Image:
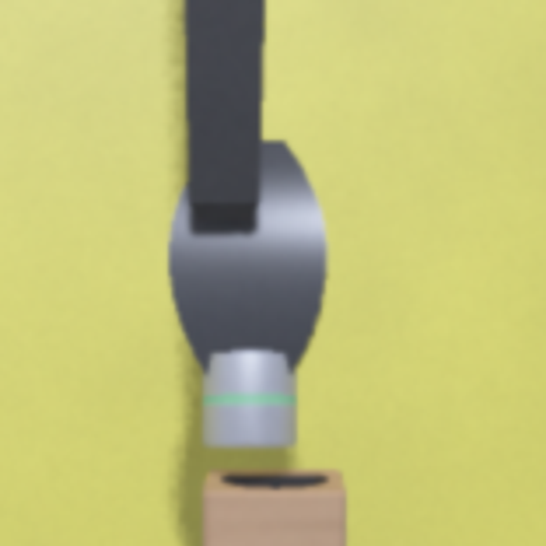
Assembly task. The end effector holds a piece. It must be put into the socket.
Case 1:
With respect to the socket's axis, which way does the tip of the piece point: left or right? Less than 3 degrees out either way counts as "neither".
neither
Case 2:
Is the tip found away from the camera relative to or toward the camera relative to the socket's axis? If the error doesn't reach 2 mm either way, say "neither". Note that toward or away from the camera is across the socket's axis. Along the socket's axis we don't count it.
neither
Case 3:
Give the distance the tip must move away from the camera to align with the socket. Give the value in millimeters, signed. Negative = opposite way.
-0.2
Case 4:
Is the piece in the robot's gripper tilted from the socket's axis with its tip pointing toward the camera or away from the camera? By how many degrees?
10 degrees toward
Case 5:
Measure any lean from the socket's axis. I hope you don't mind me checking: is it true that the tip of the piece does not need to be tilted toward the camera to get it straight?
Yes
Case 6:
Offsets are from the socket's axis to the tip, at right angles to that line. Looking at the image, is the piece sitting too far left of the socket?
Yes
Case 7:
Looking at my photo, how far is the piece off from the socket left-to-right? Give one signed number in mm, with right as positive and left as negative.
-2.6 mm
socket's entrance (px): (274, 479)
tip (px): (250, 446)
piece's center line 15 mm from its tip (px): (249, 306)
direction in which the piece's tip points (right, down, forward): [0.00, 1.00, 0.03]
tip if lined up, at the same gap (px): (274, 446)
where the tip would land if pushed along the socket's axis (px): (250, 478)
